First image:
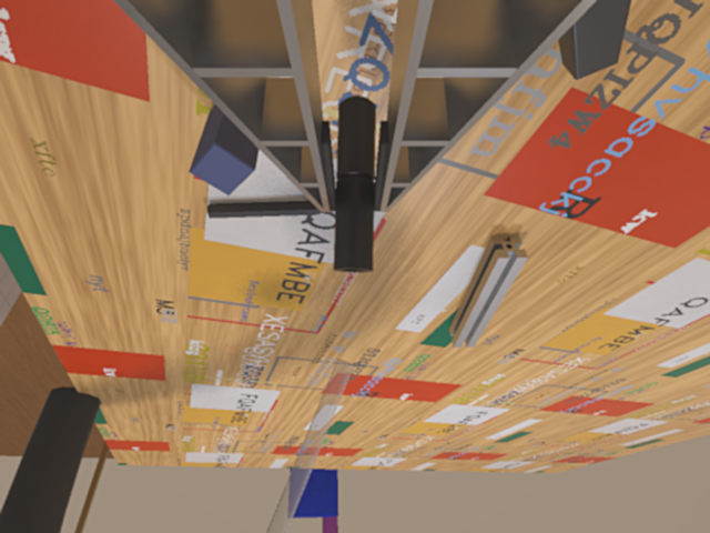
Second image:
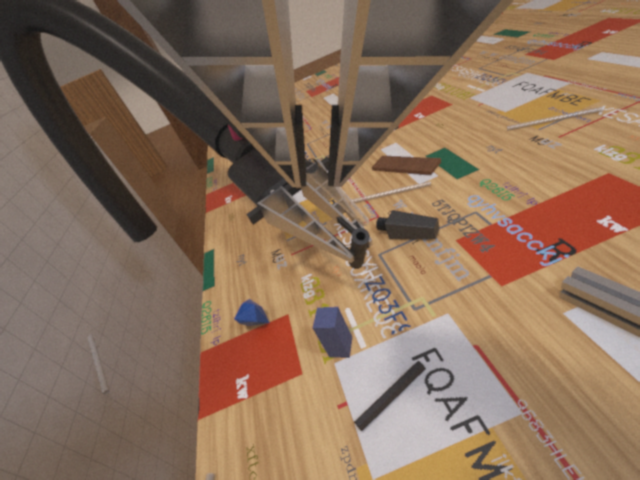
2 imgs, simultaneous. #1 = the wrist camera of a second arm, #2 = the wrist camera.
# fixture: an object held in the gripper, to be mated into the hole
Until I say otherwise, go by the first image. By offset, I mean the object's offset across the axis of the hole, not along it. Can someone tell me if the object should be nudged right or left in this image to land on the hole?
It should be nudged right.
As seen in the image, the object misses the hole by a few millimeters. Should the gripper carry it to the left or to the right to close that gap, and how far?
To the right, 1.8 mm
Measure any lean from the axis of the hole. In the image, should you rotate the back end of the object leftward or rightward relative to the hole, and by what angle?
Rightward, 21°
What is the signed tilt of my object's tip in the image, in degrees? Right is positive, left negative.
21°
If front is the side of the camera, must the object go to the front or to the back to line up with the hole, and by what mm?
To the front, 2.6 mm.
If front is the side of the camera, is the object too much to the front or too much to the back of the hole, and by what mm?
Too much to the back, 2.6 mm.
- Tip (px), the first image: (345, 362)
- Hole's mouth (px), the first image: (353, 270)
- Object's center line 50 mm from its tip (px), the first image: (286, 507)
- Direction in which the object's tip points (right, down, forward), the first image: [0.38, -0.92, 0.10]
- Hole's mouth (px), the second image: (360, 236)
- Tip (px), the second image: (364, 221)
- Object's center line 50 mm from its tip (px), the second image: (347, 203)
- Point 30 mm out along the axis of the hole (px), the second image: (363, 218)
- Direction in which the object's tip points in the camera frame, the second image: [0.31, 0.14, 0.94]
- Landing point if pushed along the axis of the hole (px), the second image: (361, 239)
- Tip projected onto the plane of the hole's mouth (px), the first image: (347, 271)
